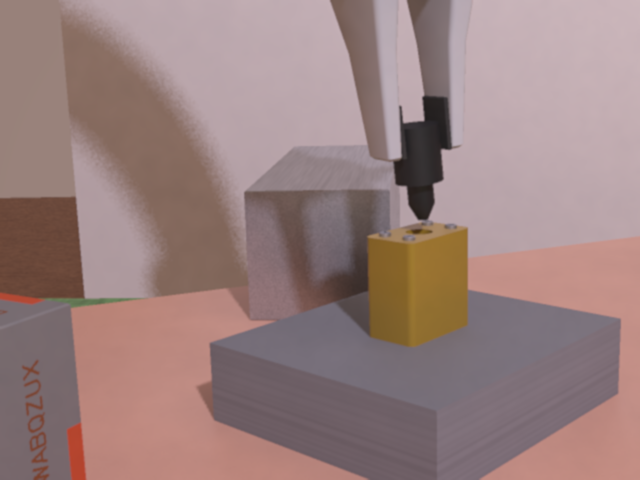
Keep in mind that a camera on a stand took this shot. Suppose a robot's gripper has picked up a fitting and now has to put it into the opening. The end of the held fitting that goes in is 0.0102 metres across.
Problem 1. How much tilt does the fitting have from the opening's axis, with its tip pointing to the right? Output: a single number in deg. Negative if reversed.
4.8
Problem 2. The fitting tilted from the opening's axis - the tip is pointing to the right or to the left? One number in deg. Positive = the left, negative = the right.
-4.8
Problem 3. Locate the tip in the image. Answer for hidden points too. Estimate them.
(423, 219)
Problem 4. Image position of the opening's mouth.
(419, 231)
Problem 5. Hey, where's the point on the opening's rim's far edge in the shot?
(419, 229)
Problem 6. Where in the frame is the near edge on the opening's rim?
(419, 234)
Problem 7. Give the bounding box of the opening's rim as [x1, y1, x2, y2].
[405, 229, 432, 234]
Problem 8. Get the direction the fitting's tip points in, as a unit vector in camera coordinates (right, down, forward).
[0.12, 0.96, 0.25]
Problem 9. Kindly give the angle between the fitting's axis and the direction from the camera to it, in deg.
76.3
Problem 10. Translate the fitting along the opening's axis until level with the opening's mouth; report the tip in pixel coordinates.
(423, 232)
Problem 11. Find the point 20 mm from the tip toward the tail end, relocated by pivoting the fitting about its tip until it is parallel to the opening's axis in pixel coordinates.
(422, 167)
